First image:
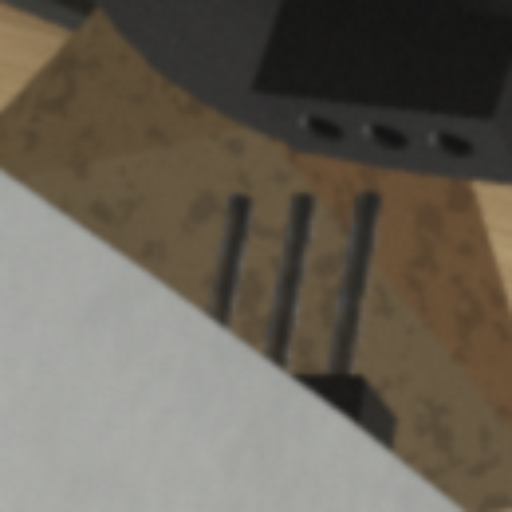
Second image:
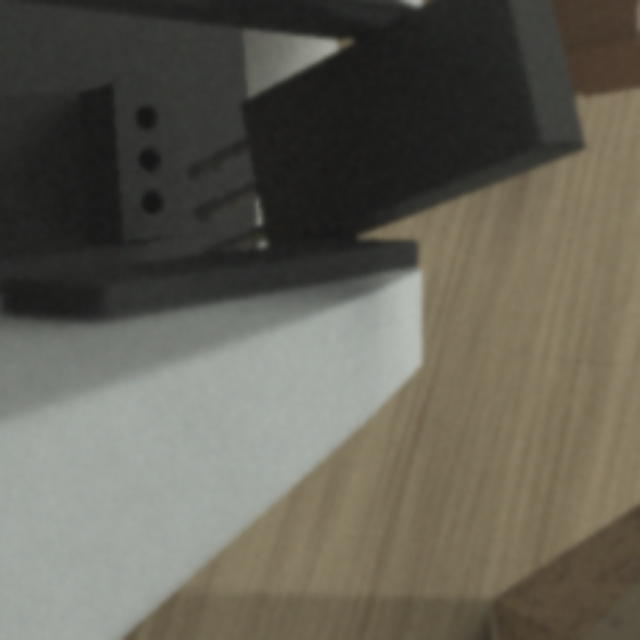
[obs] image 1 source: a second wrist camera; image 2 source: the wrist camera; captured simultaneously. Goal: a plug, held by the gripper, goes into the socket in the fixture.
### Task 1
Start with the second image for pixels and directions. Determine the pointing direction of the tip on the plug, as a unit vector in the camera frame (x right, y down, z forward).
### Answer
[-0.66, 0.29, 0.69]

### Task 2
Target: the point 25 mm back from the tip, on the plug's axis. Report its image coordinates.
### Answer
(496, 77)

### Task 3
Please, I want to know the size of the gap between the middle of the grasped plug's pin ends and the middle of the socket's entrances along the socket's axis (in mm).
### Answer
2 mm

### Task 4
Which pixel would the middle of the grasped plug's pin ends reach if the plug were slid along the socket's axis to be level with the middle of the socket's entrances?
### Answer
(183, 216)

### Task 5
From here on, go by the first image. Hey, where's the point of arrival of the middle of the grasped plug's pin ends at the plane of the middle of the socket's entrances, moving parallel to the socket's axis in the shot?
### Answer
(319, 155)

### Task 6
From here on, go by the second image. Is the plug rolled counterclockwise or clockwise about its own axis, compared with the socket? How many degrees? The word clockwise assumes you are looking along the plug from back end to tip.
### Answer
counterclockwise, 0.2°

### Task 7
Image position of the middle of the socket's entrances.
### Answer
(149, 160)

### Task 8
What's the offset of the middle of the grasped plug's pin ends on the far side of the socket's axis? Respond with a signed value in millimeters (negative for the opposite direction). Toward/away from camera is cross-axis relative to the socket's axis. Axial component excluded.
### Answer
2

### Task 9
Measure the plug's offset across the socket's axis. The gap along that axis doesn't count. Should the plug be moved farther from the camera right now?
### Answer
No

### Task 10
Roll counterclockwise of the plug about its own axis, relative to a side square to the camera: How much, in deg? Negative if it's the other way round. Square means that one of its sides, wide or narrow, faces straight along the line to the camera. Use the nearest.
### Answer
-18.3

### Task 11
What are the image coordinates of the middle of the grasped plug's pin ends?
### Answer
(200, 214)

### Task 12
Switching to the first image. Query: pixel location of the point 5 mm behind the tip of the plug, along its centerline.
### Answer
(282, 322)

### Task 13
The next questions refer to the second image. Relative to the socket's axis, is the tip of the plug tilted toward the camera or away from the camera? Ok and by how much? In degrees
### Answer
toward, 1.3°

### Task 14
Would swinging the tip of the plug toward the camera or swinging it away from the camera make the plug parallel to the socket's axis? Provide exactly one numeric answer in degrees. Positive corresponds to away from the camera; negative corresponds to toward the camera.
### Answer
1.3

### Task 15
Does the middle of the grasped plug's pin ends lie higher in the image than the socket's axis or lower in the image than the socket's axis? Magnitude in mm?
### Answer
lower, 4 mm

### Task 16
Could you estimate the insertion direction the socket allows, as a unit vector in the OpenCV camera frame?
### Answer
[-0.68, 0.13, 0.72]

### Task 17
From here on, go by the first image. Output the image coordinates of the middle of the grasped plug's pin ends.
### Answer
(304, 198)

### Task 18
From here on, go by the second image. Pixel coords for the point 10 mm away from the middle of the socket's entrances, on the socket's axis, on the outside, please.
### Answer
(249, 138)

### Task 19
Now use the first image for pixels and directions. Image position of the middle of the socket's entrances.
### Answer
(386, 137)

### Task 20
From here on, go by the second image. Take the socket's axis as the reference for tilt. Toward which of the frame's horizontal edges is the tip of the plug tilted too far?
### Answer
Toward the bottom edge

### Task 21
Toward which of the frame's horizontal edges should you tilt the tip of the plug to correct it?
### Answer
Toward the top edge

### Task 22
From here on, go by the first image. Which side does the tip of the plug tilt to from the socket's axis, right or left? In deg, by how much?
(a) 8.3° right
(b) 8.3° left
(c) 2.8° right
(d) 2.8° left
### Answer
b

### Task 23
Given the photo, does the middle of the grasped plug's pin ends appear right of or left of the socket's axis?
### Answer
left
